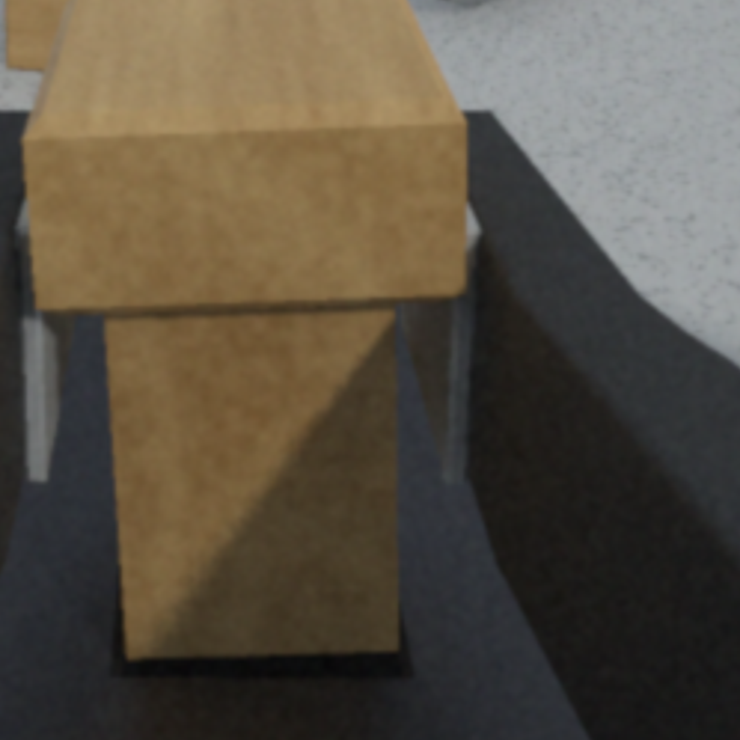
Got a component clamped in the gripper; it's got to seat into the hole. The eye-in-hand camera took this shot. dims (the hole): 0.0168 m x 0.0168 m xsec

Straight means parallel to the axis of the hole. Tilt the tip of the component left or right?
Left
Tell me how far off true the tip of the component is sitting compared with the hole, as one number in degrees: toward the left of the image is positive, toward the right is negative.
-2°
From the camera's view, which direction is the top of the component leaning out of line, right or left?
Left
